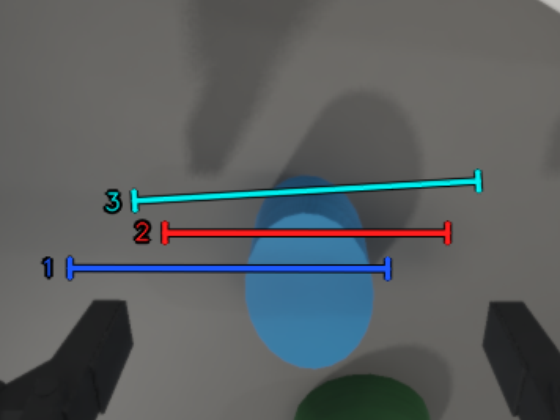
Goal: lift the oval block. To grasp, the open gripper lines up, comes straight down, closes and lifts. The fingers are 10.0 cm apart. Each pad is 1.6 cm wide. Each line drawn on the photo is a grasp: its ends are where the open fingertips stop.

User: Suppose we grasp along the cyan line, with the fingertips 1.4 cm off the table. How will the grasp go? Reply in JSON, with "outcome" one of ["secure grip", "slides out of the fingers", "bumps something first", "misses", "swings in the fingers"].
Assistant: {"outcome": "slides out of the fingers"}
